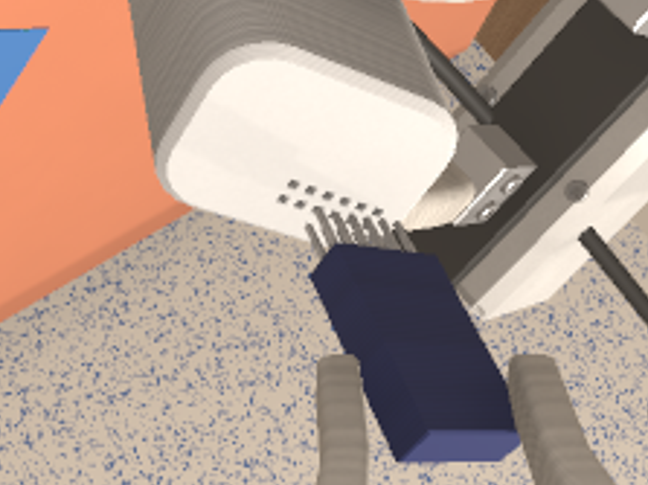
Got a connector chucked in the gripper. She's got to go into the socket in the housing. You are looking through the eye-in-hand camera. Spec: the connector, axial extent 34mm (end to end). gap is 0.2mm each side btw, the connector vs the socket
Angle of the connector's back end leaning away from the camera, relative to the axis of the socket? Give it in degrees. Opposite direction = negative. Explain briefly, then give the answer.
If it were straight, the connector would be seen about 46° from end-on
It's seen about 55° from end-on
Its back end leans 55 - 46 = 9° away from the camera, so its leading end points towards the camera
=> +9
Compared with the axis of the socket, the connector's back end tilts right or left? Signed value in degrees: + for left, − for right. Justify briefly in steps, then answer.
Leading end at (352, 223)
30 mm back along its center line: (452, 420)
If it were straight, that would be at (412, 413)
The difference has a component of 37.7 px right
At about 9.13 px/mm, that's 37.7 / 9.13 = 4.1 mm
Its back end leans asin(4.1 / 30) = 8° that way, so its leading end points left
=> -8
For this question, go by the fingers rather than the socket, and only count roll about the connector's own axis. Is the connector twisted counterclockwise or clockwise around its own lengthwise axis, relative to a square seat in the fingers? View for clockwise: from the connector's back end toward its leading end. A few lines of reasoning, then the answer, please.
Across its leading end, its midline runs from (345, 232) to (359, 214)
Square in the fingers, that would run from (352, 232) to (353, 215)
So it's rolled about 31° clockwise
=> Clockwise
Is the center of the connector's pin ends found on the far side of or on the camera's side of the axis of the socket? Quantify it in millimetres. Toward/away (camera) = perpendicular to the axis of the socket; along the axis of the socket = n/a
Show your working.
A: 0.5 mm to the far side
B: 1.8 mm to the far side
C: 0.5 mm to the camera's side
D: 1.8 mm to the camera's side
Leading end at (352, 223), socket at (330, 206)
Gap along the axis ≈ 2.3 mm
Pushed straight in, it lands at (348, 211)
Its miss has a component of 10.1 px away from the camera
Scale that way ≈ 5.63 px/mm
Offset = 10.1 / 5.63 = 1.8 mm
=> B
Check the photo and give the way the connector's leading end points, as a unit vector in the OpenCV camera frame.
[-0.34, -0.78, 0.53]
